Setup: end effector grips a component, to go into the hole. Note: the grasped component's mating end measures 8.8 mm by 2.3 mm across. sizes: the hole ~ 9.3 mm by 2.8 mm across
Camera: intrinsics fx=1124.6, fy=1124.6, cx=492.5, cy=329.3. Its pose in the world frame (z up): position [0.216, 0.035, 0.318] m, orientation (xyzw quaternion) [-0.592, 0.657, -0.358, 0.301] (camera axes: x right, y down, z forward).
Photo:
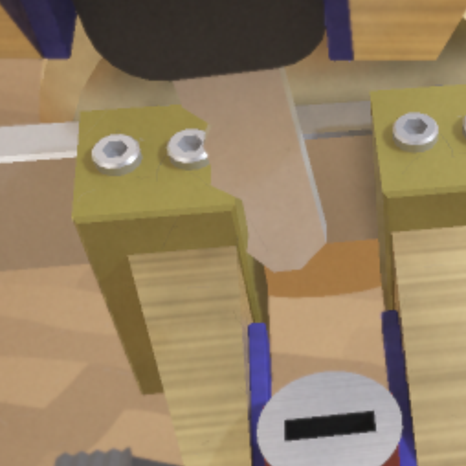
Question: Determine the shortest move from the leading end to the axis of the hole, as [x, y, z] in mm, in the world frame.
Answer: [-8.0, -2.7, -1.7]
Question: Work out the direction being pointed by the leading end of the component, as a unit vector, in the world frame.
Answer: [0.22, -0.14, -0.97]
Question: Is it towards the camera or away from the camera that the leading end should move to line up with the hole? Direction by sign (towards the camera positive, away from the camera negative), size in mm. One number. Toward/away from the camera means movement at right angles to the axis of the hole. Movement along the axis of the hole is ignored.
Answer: +8.4
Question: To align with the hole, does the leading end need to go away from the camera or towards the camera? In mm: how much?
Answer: towards, 8.4 mm
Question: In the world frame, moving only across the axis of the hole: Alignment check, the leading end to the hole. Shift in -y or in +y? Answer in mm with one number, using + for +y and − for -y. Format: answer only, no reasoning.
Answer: -2.7
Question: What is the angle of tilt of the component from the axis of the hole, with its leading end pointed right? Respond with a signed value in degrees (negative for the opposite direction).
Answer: +6
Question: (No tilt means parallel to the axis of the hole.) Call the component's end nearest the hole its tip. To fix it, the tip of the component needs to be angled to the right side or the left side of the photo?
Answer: It needs to be angled to the left side.
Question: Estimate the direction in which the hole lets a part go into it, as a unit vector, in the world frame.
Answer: [0.22, -0.03, -0.98]
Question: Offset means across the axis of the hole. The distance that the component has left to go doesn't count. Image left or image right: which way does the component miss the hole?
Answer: Image left
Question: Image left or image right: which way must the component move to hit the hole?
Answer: Image right
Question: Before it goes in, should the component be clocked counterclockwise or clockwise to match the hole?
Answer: counterclockwise
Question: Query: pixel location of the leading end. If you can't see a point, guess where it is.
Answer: [287, 262]
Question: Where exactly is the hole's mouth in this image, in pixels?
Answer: [330, 426]
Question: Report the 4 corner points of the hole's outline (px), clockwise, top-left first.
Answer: [283, 420], [374, 410], [376, 431], [284, 441]
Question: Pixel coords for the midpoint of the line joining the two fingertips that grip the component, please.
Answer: [203, 40]
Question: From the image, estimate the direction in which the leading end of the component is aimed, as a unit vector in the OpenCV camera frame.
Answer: [0.09, 0.67, 0.74]
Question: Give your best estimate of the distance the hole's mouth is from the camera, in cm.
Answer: 11.7 cm
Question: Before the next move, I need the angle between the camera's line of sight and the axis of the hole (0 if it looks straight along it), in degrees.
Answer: 39 degrees
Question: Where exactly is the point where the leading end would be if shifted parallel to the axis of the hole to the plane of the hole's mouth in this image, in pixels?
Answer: [303, 367]
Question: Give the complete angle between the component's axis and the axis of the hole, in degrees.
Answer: 7 degrees
